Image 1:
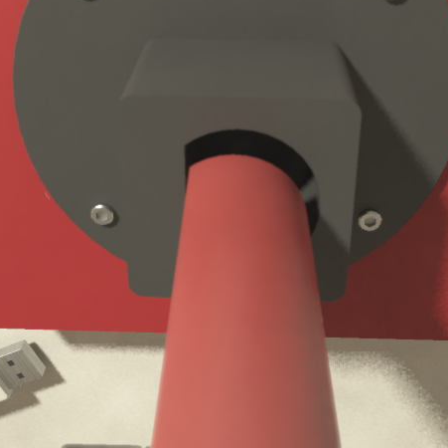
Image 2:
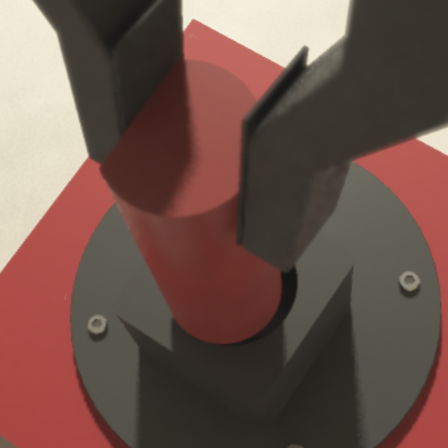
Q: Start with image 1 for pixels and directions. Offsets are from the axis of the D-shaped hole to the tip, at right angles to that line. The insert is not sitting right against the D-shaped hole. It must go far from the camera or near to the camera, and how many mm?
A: Near to the camera, by 2.4 mm.
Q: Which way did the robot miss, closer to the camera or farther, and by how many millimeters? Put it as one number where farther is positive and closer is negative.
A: +2.4 mm
